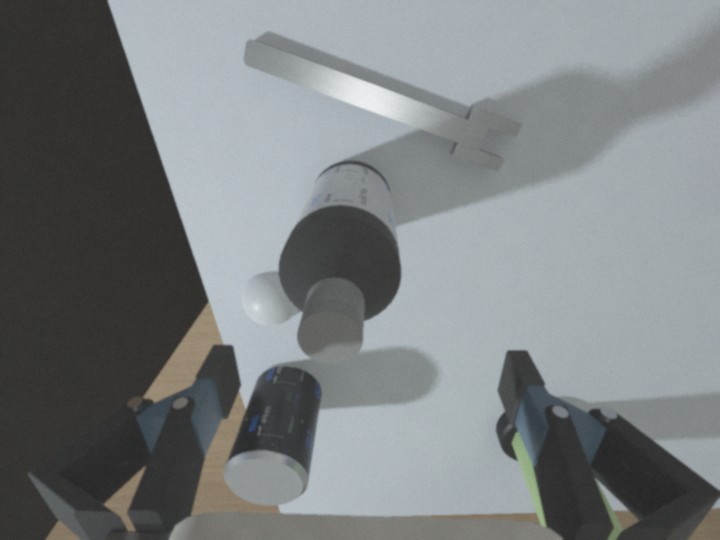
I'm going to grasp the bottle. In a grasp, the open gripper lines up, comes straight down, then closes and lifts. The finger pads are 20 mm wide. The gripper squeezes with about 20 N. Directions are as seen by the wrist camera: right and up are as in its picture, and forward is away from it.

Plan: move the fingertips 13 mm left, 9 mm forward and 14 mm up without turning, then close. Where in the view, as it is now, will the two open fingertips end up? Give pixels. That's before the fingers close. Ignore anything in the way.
[214, 328] and [463, 333]

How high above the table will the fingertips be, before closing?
177 mm

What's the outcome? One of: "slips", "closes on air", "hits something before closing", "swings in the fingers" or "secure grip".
secure grip

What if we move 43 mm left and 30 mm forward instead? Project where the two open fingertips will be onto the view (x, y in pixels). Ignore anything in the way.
[171, 350] and [390, 354]

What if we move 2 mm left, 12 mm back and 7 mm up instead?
[223, 354] and [507, 360]

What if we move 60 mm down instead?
[238, 510] and [501, 518]

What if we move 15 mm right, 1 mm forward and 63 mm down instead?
[275, 514] and [536, 522]
